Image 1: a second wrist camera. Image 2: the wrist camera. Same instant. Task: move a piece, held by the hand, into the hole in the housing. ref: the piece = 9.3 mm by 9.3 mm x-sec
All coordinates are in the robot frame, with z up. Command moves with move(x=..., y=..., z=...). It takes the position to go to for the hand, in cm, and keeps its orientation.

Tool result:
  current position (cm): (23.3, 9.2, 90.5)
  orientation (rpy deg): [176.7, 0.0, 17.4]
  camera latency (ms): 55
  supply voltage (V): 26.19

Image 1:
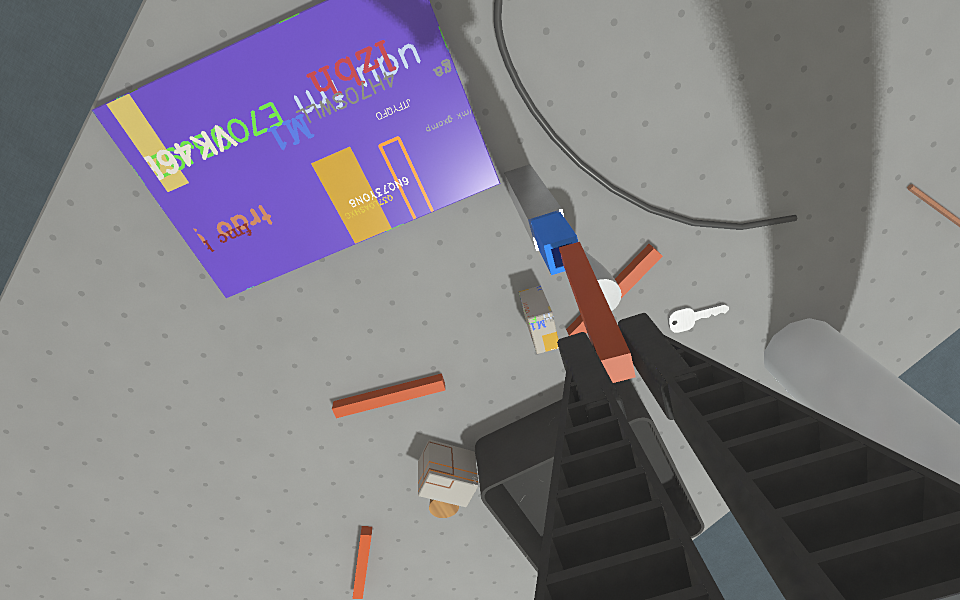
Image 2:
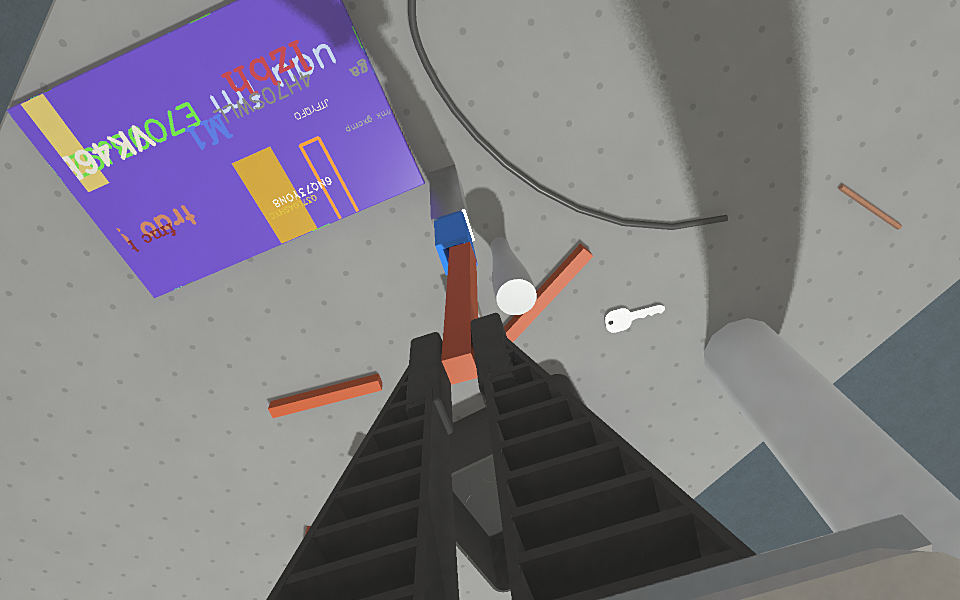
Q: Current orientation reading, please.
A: [176.7, 0.0, 17.4]
